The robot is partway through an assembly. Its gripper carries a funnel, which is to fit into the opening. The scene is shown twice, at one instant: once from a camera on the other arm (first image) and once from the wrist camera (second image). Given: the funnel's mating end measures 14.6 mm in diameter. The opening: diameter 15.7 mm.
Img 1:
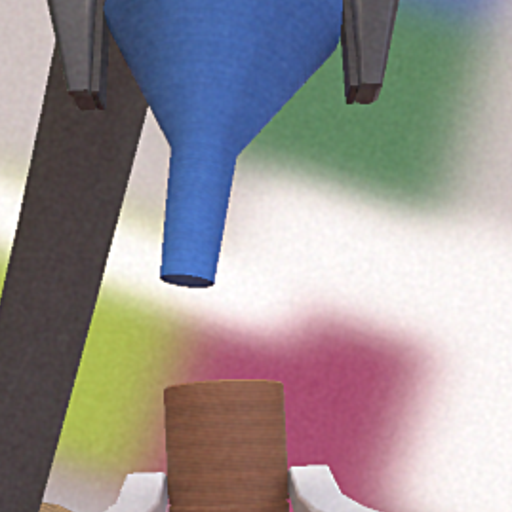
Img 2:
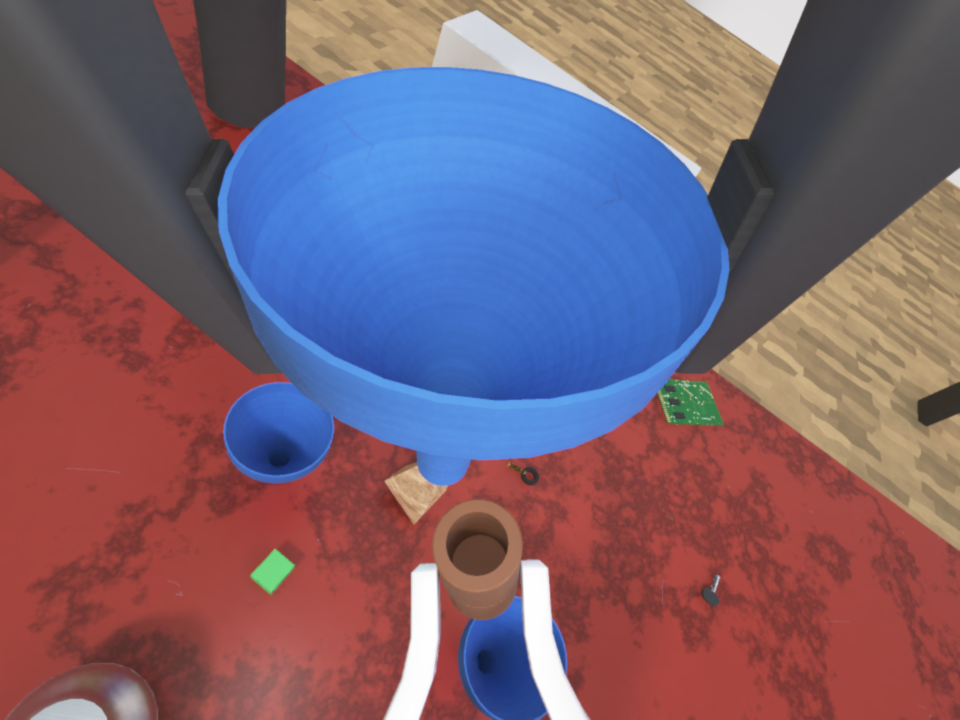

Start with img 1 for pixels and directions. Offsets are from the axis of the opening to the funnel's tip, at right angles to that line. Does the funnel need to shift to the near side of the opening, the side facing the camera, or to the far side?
near
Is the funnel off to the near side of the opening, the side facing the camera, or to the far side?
far
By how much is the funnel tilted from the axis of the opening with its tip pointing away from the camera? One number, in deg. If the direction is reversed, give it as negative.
0
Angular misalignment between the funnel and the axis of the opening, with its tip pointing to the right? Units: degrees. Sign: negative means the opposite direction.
-9
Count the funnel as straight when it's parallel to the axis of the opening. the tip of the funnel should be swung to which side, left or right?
right
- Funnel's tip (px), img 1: (186, 281)
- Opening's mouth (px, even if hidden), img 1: (223, 386)
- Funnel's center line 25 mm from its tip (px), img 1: (201, 171)
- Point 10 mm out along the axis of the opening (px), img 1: (221, 334)
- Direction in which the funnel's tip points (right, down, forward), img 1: [-0.11, 0.99, -0.06]
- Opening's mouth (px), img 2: (477, 542)
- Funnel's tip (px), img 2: (442, 461)
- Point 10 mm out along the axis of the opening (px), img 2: (475, 531)
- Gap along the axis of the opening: 23.7 mm
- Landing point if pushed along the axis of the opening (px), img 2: (450, 497)
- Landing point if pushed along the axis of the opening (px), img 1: (191, 393)
